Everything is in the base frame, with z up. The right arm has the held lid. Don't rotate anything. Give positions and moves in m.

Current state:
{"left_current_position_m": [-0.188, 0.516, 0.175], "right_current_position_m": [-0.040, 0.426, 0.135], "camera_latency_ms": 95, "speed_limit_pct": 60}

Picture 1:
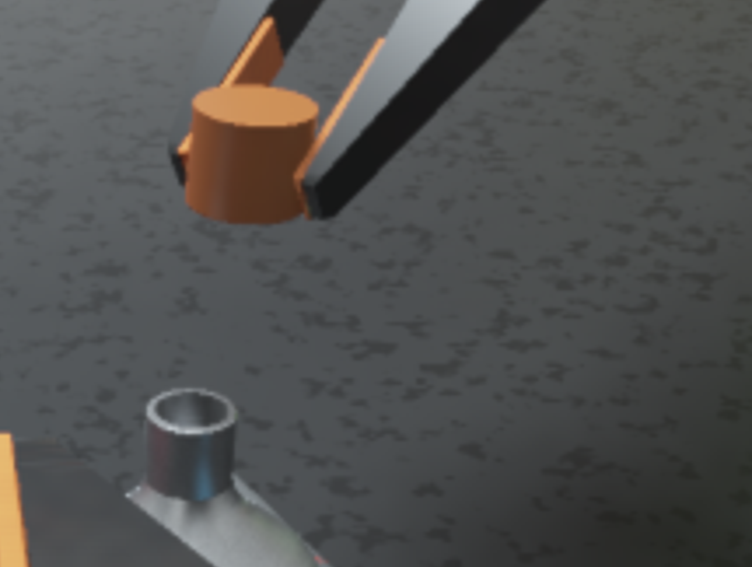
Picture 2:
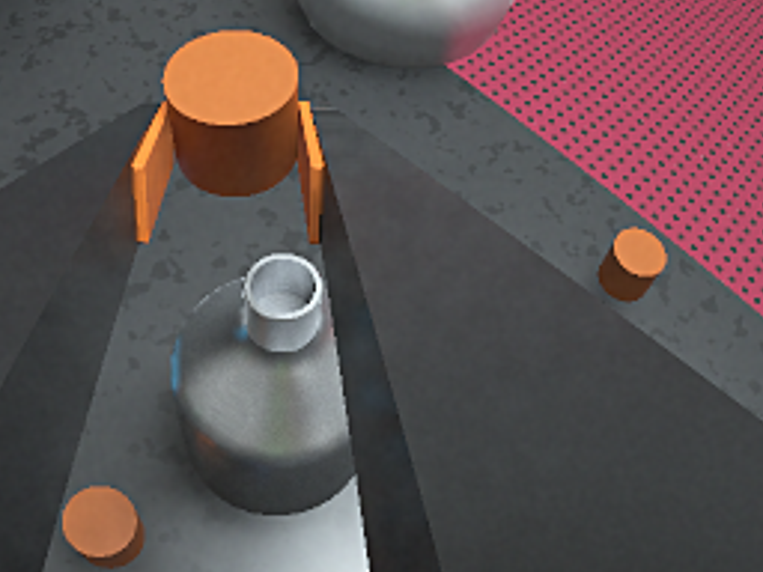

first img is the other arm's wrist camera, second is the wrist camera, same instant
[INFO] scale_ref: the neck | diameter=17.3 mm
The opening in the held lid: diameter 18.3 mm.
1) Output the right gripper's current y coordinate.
0.426
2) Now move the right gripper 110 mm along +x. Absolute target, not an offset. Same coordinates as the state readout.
[0.070, 0.426, 0.135]
